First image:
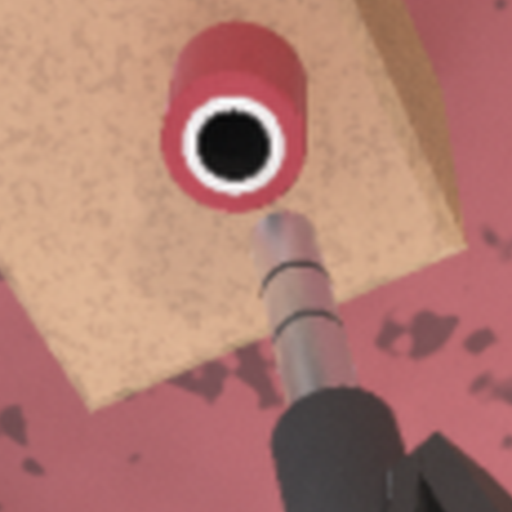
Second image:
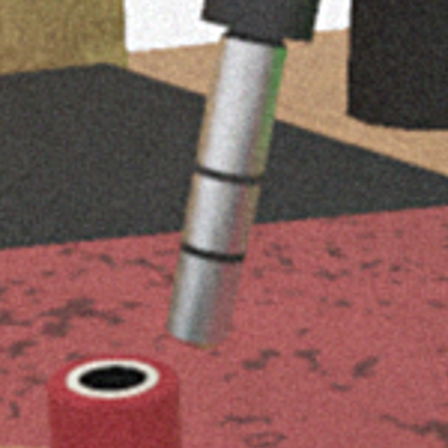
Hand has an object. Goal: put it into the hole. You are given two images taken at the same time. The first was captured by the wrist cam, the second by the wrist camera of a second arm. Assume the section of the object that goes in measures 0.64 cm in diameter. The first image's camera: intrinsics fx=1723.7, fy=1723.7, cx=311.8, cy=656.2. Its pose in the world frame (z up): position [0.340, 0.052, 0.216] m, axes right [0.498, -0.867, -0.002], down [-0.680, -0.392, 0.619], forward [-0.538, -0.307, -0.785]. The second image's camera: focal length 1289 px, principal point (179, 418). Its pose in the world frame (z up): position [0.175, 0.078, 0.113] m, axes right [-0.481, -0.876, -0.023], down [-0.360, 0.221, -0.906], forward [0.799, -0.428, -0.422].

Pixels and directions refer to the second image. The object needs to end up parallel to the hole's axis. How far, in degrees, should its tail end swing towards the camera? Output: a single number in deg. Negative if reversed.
3

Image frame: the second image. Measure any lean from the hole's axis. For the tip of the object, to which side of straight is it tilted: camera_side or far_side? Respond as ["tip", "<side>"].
["tip", "camera_side"]

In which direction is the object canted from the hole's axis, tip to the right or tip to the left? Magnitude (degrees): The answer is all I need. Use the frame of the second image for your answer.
12° left

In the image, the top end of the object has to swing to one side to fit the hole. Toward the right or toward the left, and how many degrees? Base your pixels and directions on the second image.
Toward the left, 12°
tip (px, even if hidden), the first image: (282, 234)
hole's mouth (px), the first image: (233, 145)
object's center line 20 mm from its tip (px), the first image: (315, 364)
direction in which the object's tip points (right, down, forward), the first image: [-0.15, -0.72, 0.68]
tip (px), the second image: (195, 341)
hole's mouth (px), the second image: (112, 378)
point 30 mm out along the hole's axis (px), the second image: (97, 73)
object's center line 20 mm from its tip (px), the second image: (234, 140)
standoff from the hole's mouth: 3.8 mm
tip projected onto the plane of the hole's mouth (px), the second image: (195, 376)
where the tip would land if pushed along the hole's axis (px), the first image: (282, 217)

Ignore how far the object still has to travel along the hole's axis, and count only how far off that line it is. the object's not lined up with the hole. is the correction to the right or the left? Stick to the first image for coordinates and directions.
to the left
